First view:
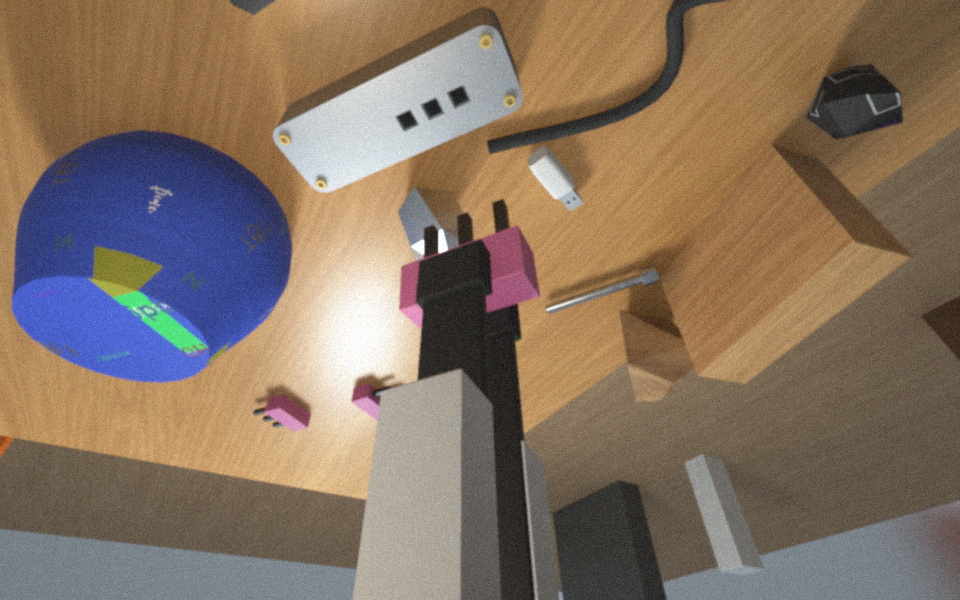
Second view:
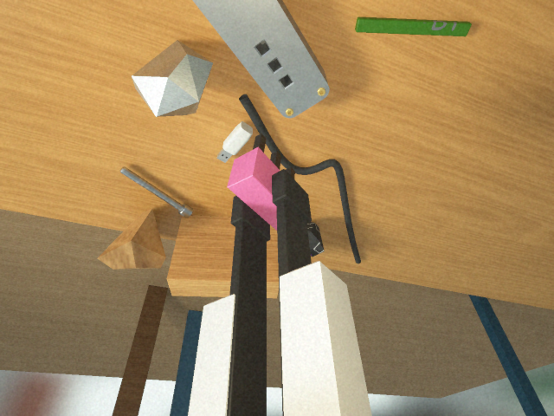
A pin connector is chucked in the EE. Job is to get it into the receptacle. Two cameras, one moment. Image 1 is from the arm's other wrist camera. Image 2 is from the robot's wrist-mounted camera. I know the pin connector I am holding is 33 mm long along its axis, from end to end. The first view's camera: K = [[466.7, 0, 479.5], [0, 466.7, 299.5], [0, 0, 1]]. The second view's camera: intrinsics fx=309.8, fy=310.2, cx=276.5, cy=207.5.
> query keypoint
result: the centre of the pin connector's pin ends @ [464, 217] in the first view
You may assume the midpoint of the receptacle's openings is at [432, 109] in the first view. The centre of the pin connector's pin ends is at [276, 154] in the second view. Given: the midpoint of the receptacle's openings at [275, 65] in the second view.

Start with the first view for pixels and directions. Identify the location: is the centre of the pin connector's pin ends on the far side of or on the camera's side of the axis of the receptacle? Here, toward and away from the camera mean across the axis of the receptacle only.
far side
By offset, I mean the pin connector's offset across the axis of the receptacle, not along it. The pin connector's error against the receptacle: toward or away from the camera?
Away
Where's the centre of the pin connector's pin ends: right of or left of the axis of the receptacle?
right
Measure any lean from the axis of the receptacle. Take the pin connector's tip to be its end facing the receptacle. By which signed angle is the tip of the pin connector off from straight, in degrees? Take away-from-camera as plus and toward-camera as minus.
-7°
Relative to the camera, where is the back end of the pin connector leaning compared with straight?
Away from the camera
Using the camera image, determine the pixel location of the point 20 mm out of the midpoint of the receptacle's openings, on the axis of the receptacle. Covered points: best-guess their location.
[430, 133]
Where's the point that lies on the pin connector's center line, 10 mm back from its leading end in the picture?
[466, 240]
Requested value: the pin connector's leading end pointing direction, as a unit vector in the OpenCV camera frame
[-0.06, -0.81, 0.58]
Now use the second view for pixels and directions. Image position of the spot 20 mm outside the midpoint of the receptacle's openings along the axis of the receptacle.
[275, 81]
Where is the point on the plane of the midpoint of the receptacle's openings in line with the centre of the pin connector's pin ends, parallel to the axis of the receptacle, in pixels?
[274, 87]
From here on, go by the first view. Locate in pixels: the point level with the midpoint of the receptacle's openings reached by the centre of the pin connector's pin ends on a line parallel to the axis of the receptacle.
[464, 116]
